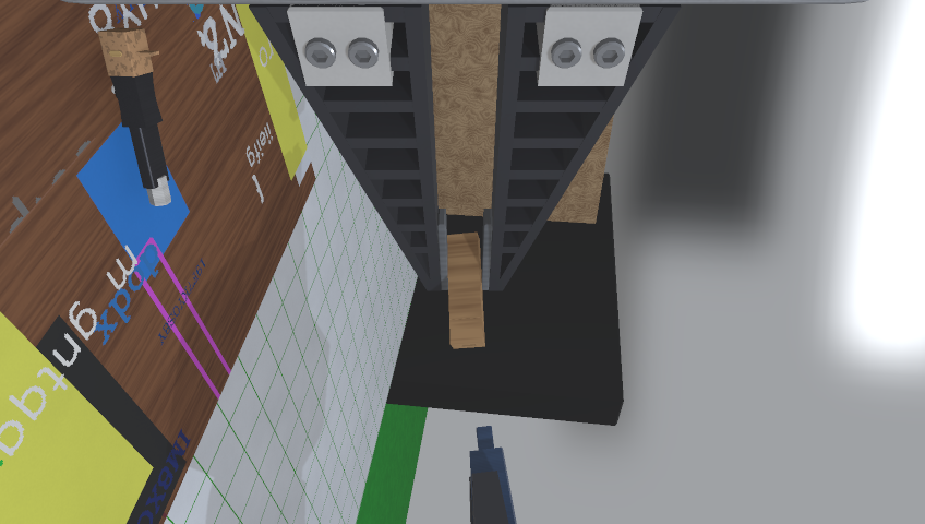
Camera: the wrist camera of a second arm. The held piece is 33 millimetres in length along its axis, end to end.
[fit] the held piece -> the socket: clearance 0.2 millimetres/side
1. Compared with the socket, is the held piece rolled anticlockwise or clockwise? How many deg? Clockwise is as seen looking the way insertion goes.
Unclear from this view: probably between 5° clockwise and 27° anticlockwise. I'd look again from closer, or from another side.
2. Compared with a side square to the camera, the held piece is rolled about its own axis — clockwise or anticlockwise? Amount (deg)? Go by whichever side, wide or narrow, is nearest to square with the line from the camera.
Unclear from this view: probably between 14° clockwise and 19° anticlockwise. A closer look or another angle would help.
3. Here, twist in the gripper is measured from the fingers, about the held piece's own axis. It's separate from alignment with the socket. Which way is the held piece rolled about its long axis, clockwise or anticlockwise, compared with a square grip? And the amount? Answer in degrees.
Hard to tell from this view: probably between 5° clockwise and 27° anticlockwise. I'd look again from closer, or from another side.
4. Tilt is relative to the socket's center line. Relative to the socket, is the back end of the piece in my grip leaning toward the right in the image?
Yes
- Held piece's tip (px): (483, 426)
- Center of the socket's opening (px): (468, 345)
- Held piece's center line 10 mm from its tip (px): (487, 462)
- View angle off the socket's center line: 77°
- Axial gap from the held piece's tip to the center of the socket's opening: 24 mm
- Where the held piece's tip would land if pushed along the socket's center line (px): (479, 344)
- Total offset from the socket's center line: 4 mm
